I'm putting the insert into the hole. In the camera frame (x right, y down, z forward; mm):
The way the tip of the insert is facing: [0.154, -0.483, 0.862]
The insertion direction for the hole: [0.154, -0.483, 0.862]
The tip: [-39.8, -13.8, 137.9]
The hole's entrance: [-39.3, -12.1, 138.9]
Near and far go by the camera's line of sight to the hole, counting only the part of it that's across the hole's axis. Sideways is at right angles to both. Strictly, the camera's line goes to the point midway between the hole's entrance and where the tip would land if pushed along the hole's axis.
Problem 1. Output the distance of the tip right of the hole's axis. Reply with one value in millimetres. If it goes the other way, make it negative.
-1.8
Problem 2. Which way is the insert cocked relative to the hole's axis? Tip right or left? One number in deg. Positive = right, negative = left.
0
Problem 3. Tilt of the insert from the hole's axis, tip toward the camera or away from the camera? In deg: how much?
0°
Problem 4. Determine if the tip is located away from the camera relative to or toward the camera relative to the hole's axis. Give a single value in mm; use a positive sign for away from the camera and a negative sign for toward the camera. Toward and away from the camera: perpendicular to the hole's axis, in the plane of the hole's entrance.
-1.1
